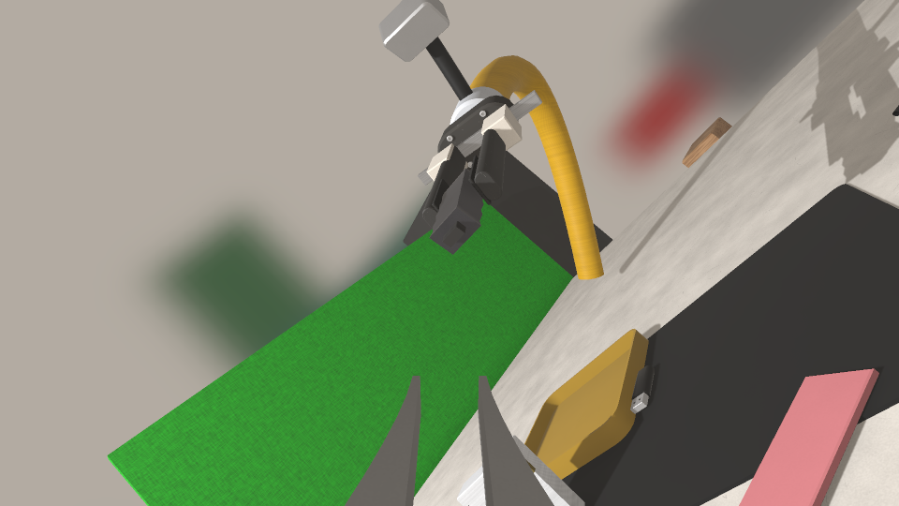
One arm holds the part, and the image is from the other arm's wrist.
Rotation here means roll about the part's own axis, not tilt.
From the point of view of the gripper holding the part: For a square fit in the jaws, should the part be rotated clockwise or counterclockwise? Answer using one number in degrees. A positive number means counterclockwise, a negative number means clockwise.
14

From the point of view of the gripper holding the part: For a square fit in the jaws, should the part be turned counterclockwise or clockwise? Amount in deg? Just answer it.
14° counterclockwise

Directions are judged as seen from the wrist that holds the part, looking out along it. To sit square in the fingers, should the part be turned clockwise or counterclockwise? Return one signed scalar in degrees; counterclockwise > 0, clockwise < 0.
14

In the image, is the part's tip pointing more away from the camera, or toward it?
Toward

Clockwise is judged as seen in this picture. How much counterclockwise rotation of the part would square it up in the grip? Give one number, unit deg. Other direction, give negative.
-14
